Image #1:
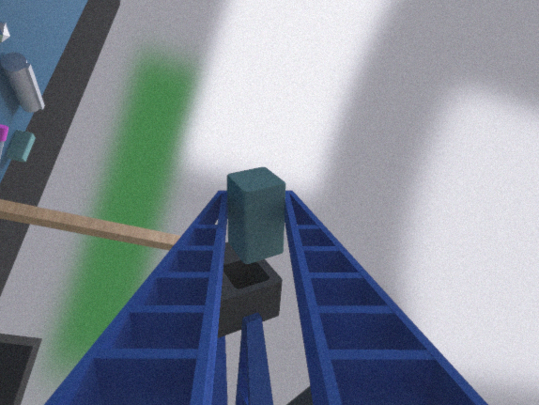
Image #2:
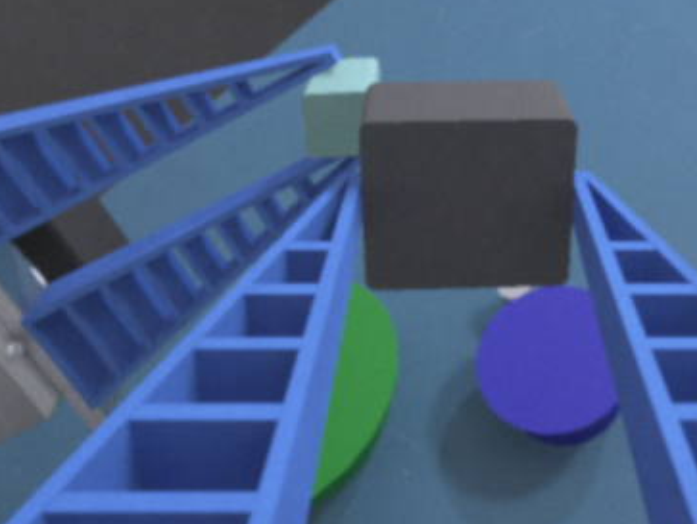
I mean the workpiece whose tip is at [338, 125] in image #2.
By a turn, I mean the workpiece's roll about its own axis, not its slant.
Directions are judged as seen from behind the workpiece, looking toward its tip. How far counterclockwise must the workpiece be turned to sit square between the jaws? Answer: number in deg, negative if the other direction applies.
-25.8

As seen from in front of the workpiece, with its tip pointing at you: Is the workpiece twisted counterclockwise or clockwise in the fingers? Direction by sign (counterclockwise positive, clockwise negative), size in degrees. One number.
-25.8
